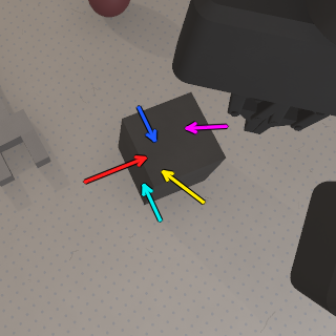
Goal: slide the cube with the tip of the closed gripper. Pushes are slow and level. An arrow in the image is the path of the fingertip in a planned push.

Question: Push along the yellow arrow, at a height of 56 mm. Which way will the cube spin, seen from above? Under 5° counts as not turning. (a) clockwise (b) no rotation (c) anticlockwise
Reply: a

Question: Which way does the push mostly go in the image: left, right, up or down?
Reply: left

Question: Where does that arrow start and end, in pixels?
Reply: From (203, 202) to (163, 171)
